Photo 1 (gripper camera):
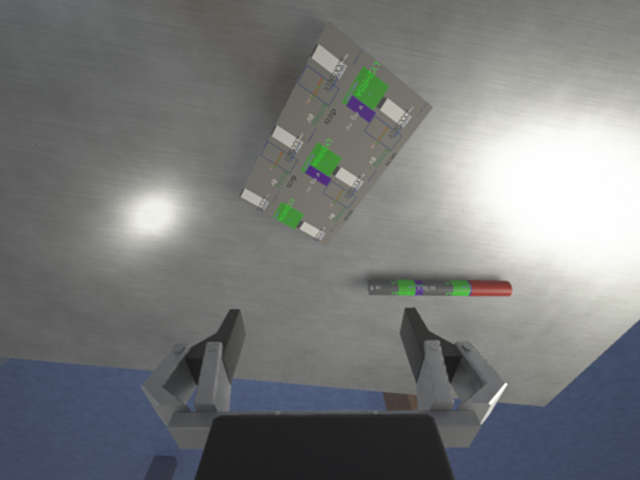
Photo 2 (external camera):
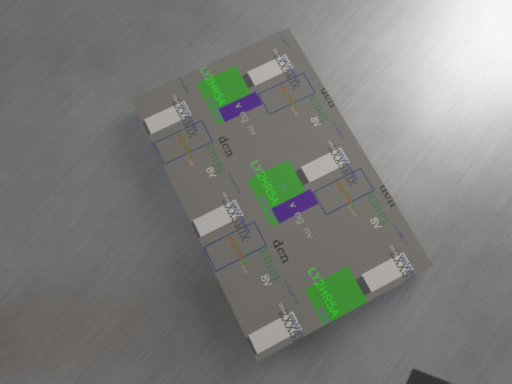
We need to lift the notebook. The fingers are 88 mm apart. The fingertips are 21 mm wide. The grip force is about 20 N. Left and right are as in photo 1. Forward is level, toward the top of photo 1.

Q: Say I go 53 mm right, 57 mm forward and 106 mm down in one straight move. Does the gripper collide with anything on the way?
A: Yes
